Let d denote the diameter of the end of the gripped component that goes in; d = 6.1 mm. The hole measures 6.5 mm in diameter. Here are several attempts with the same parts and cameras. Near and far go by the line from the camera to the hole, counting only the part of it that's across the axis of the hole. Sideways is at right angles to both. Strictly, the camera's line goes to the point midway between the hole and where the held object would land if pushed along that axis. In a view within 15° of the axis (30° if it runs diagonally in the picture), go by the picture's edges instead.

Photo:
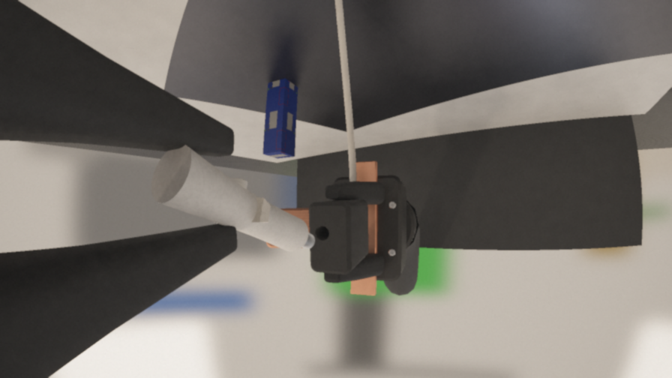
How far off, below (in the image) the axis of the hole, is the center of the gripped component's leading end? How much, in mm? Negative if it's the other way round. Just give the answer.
+1
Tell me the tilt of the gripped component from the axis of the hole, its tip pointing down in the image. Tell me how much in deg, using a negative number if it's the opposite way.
+18.3

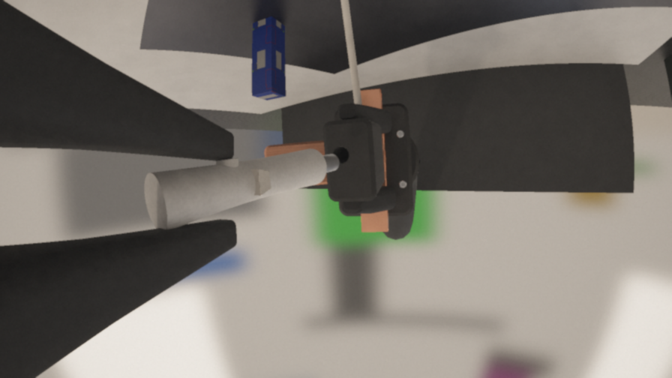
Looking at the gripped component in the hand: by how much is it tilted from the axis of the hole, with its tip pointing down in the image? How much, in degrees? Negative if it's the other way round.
-1.9
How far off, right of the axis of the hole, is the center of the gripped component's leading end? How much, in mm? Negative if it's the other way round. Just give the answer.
-1
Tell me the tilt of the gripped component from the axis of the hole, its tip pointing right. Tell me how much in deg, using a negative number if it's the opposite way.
+15.7

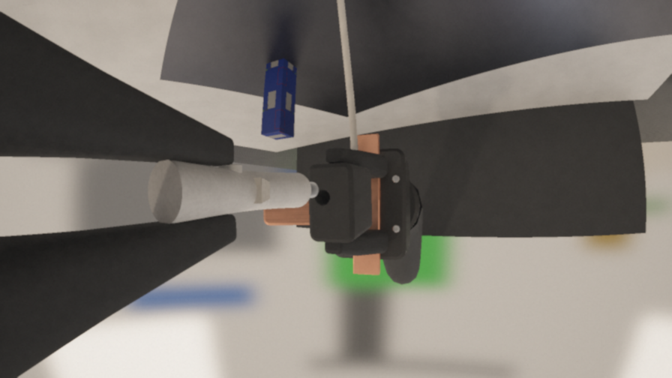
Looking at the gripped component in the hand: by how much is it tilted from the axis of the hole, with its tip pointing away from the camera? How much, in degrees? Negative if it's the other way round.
-0.6
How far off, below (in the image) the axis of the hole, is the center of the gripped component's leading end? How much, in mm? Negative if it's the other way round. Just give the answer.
-3
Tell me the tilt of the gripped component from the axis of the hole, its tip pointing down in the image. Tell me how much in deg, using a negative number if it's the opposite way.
+0.8

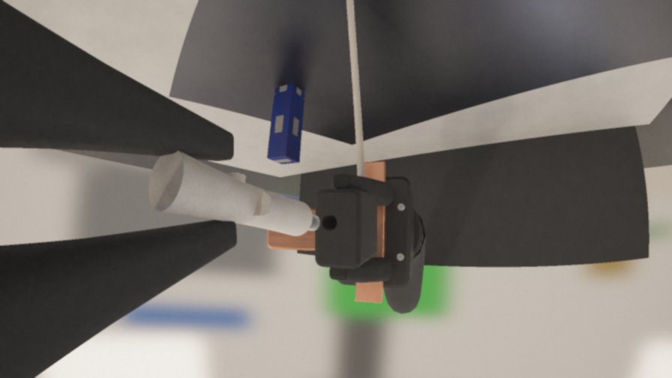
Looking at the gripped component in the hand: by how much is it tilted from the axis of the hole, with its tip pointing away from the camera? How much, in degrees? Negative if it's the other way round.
-0.8
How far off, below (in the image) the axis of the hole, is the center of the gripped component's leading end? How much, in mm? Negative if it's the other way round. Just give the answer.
0
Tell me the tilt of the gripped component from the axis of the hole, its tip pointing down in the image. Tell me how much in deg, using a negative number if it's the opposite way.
+7.8

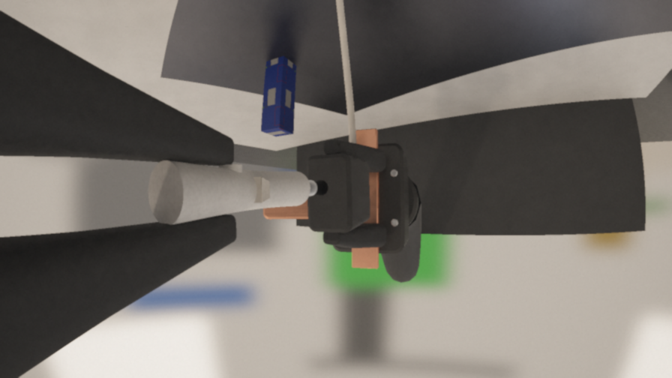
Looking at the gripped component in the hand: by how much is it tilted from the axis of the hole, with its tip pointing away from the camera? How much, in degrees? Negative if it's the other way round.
0.0
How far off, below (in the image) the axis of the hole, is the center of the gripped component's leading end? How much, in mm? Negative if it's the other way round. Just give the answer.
0
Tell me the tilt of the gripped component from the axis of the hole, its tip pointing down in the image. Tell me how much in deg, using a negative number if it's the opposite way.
0.0
